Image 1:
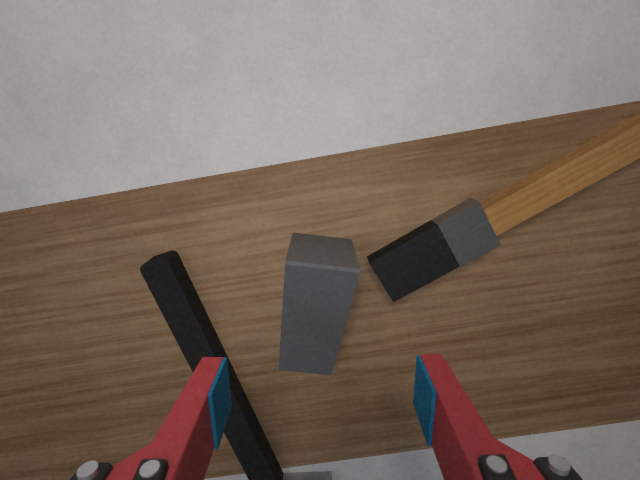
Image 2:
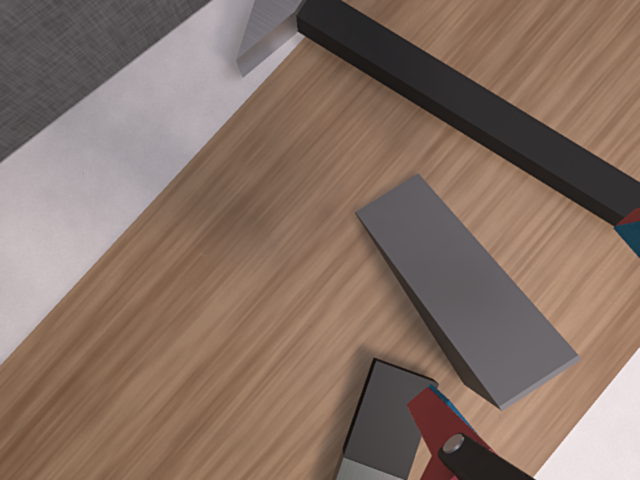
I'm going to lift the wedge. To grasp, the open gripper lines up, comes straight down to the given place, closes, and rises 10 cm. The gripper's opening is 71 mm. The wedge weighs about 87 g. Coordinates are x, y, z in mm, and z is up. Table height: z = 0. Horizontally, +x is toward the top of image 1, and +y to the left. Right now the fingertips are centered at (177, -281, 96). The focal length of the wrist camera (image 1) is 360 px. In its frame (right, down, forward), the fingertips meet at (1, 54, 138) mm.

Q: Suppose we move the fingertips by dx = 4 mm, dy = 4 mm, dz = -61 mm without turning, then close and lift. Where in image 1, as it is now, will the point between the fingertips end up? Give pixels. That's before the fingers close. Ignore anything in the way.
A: (313, 300)

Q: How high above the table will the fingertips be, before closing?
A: 35 mm

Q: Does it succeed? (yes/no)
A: yes

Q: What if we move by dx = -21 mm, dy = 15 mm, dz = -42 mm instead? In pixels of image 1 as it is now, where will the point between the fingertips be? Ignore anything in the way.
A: (292, 360)

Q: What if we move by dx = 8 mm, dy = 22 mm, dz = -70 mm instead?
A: (282, 285)

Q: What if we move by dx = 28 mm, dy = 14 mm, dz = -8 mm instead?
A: (286, 304)

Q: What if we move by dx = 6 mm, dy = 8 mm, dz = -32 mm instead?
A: (304, 323)

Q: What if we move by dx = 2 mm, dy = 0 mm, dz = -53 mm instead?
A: (321, 310)

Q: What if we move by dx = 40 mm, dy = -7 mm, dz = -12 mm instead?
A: (341, 272)

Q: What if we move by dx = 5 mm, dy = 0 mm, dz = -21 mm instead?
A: (321, 339)

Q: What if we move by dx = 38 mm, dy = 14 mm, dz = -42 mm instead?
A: (292, 252)
